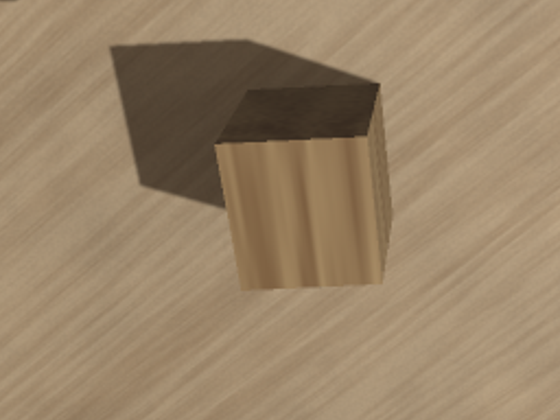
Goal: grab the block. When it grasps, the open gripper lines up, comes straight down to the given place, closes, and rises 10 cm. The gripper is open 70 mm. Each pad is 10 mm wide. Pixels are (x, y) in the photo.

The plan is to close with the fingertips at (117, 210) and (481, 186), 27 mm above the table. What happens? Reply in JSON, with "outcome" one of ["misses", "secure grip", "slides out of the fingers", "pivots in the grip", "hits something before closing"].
{"outcome": "secure grip"}
